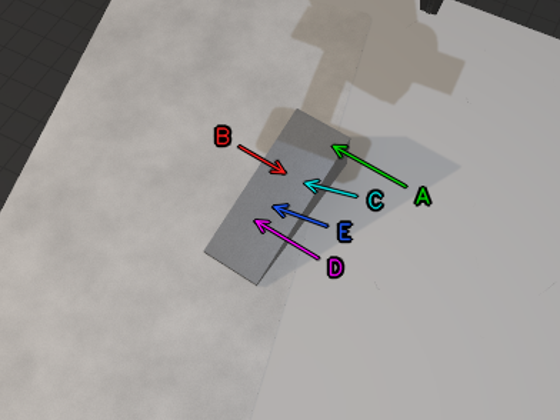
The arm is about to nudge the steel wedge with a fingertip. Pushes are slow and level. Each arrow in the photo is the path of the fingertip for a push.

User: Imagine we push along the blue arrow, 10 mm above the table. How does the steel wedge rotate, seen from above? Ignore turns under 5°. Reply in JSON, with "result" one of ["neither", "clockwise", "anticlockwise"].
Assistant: {"result": "clockwise"}
